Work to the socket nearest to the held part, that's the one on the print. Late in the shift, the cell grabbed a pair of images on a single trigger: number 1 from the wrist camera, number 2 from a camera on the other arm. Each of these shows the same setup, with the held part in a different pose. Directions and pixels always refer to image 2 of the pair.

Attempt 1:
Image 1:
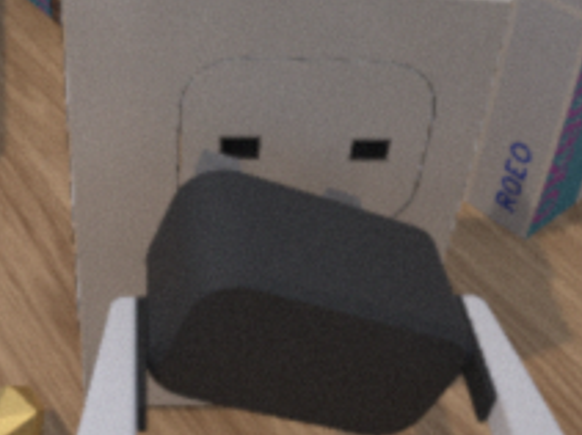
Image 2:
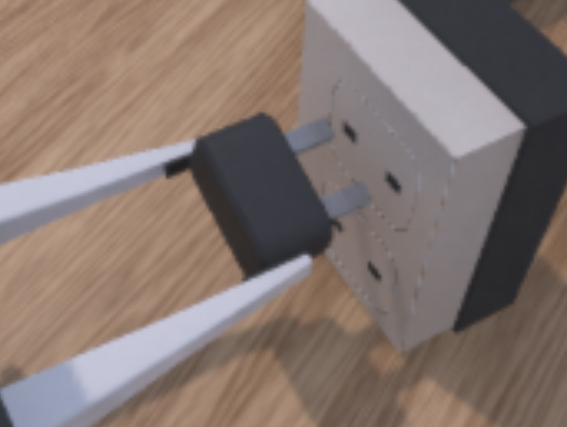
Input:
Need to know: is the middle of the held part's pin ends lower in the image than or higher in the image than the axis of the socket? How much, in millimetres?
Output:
Higher, 1.9 mm

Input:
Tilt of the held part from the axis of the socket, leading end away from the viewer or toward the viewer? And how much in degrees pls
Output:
0°

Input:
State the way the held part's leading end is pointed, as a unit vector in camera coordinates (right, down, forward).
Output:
[0.87, -0.39, 0.31]

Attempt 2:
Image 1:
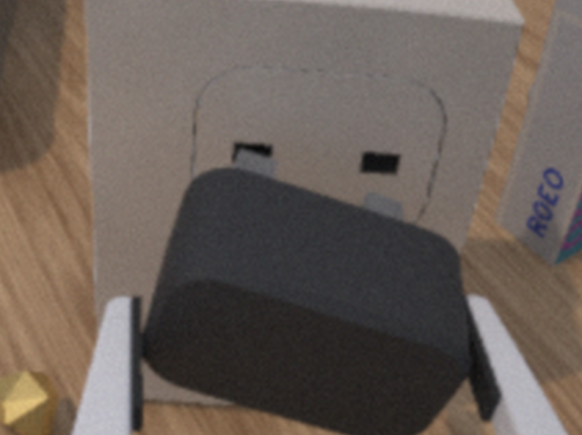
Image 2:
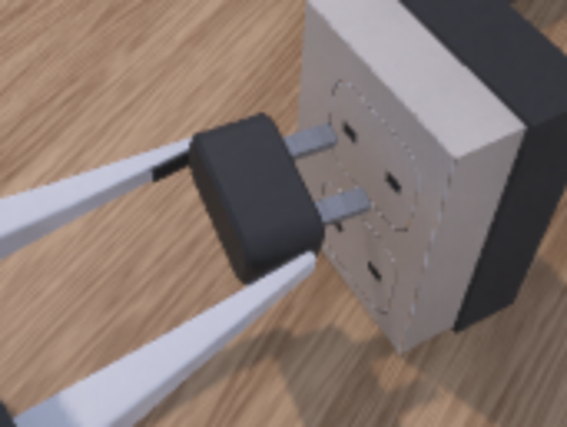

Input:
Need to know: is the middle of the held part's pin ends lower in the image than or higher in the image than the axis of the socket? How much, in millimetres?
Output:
Higher, 0.1 mm

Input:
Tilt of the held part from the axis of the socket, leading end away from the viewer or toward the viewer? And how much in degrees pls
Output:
Toward, 4°

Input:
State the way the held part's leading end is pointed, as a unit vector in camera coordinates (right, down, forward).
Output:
[0.92, -0.32, 0.24]

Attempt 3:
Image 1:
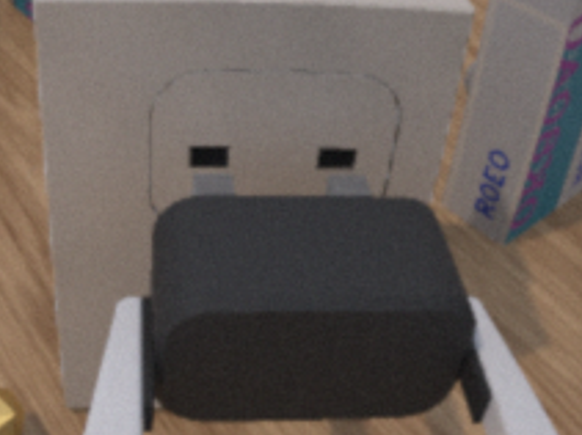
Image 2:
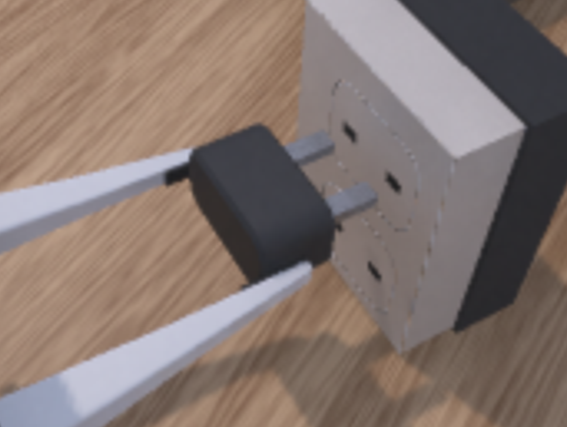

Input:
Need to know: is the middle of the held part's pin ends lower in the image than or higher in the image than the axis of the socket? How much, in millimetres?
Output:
0.0 mm

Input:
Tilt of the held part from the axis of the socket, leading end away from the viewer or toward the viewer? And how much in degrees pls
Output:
0°

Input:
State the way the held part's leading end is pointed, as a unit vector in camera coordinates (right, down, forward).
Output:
[0.87, -0.38, 0.31]

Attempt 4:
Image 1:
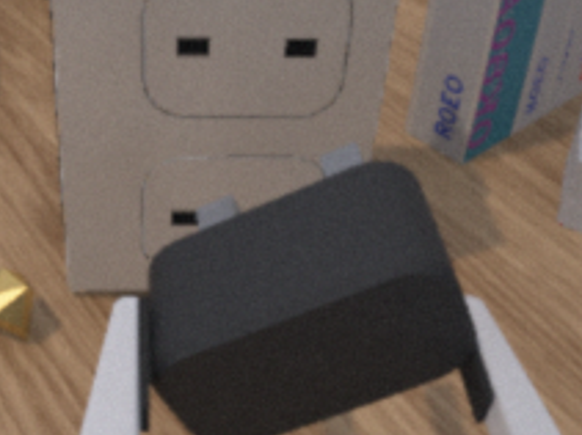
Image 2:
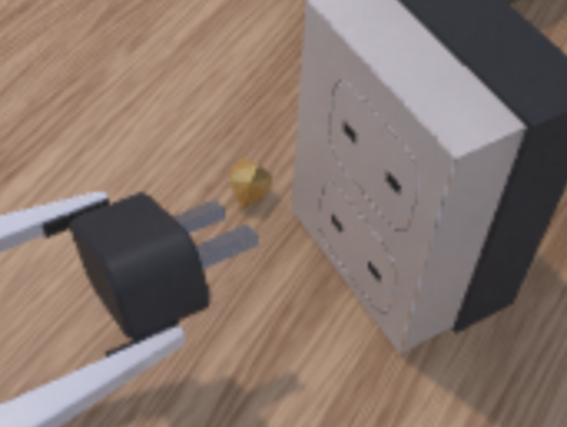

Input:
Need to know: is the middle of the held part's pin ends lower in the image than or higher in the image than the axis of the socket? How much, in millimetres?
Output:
Lower, 1.4 mm

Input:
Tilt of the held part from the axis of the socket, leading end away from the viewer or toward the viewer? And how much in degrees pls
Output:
Toward, 1°

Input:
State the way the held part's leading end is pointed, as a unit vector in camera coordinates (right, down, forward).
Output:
[0.88, -0.37, 0.29]

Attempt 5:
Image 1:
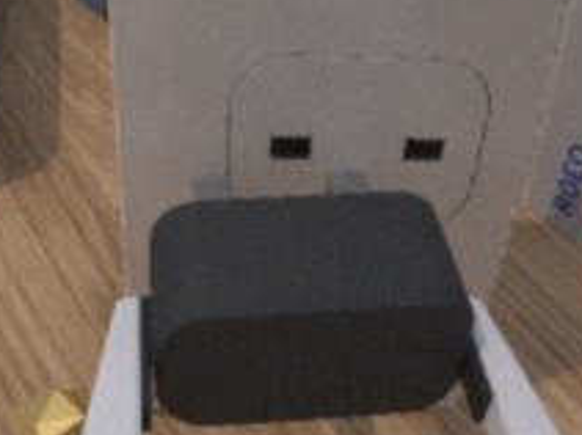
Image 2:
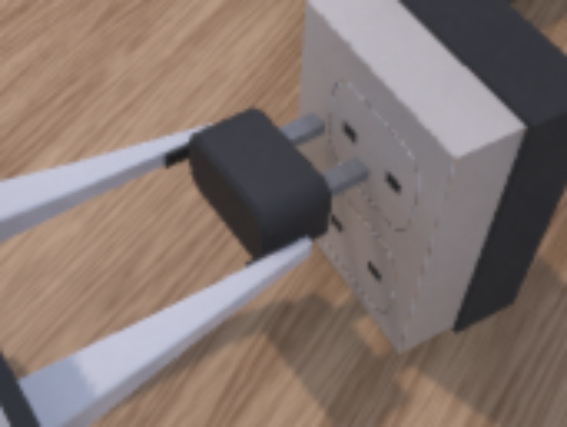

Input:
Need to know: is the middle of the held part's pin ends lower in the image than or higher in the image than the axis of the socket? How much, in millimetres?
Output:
Higher, 6.8 mm

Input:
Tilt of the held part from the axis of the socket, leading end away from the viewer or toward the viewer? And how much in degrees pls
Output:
Away, 2°

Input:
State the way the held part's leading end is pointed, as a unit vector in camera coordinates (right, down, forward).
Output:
[0.84, -0.42, 0.34]

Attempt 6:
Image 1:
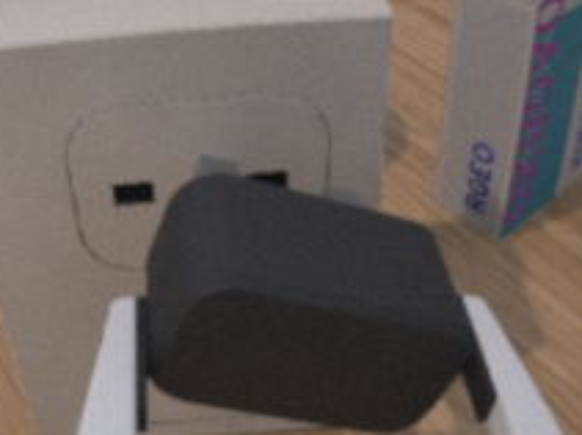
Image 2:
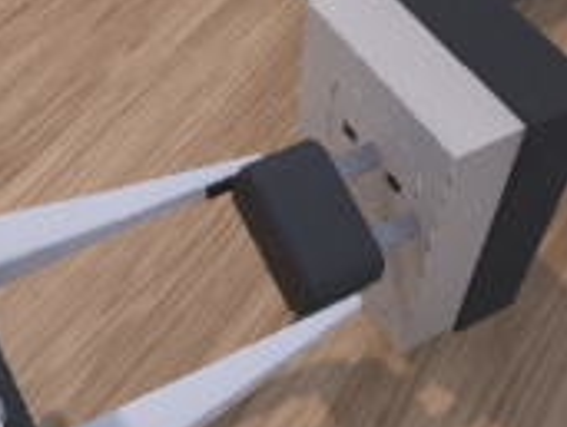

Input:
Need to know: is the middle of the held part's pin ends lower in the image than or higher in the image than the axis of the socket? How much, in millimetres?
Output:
Lower, 10.6 mm

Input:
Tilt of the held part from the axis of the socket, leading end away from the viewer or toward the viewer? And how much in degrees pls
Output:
0°

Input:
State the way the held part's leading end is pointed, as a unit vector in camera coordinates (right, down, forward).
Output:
[0.87, -0.39, 0.31]
